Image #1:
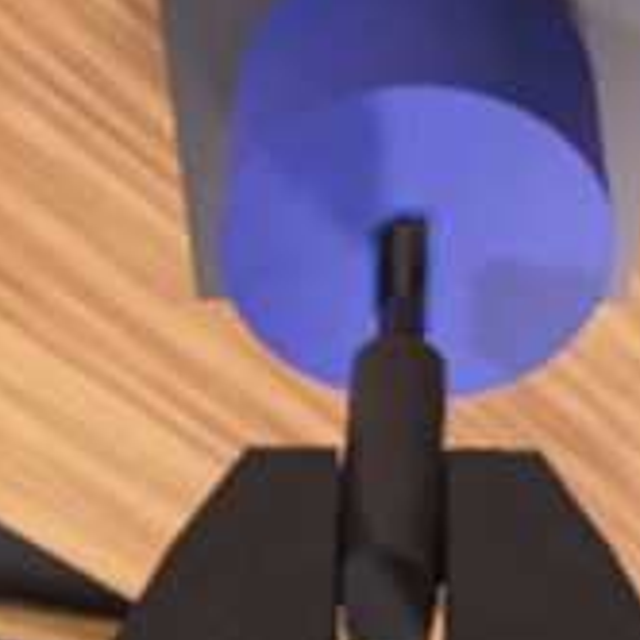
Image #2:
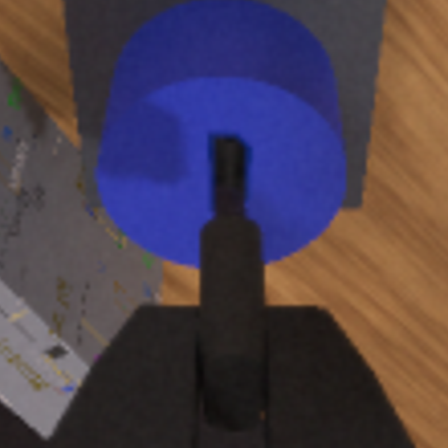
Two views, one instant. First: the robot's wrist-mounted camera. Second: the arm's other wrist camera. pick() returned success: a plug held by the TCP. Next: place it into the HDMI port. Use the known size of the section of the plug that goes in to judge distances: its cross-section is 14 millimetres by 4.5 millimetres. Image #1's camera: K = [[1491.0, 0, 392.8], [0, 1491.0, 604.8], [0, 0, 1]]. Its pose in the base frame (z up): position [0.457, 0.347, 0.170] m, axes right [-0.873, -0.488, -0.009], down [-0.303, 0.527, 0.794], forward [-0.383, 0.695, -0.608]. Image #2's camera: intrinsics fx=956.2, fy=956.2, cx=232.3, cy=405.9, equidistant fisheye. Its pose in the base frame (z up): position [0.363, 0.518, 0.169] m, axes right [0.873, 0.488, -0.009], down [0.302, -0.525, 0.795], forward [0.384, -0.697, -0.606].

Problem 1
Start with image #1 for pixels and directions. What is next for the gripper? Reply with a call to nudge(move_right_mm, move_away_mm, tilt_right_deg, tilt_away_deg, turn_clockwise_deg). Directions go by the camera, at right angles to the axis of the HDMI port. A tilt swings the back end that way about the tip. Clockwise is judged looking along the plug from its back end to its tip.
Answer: nudge(0.0, 0.1, 2, 1, 0)
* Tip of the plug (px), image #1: [401, 348]
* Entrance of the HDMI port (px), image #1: [402, 274]
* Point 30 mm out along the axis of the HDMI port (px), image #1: [400, 494]
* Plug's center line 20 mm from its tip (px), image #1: [393, 499]
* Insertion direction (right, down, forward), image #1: [0.01, -0.79, 0.61]
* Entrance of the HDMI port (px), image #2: [230, 173]
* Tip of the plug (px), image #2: [229, 220]
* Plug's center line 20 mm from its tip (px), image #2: [231, 320]
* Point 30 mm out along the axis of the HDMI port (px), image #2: [227, 311]
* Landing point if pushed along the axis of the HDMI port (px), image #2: [230, 174]
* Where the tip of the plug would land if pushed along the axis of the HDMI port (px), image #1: [402, 272]

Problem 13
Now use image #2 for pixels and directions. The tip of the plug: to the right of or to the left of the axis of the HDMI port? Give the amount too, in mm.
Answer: 0.0 mm
